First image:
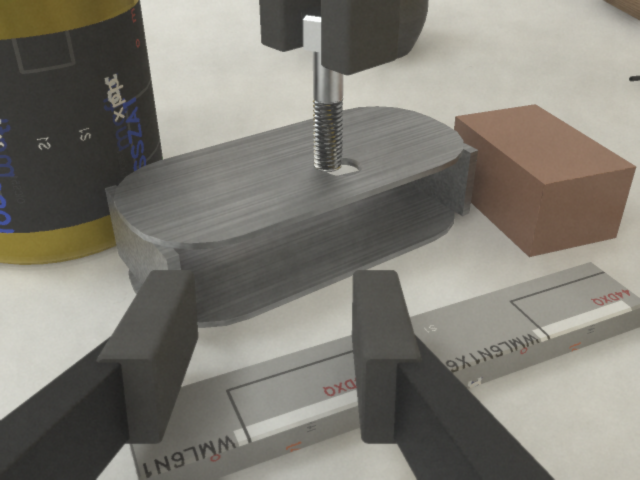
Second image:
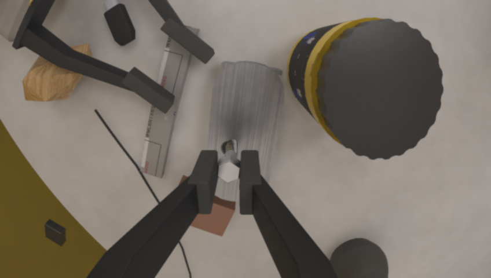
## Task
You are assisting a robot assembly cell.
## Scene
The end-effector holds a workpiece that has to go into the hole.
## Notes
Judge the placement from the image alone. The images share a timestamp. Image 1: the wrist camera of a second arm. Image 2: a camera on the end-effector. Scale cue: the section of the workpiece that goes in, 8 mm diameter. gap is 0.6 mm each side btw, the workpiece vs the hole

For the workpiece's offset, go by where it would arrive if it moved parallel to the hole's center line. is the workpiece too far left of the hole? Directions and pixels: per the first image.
yes
